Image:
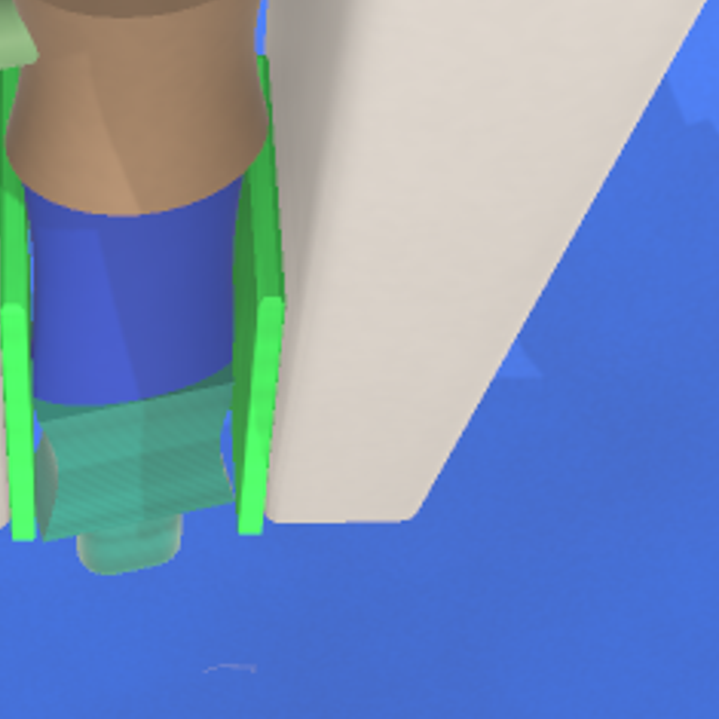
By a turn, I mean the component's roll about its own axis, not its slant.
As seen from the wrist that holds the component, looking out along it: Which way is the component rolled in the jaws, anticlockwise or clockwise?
anticlockwise

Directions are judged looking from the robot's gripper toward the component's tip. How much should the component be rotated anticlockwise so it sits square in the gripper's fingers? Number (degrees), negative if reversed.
-12
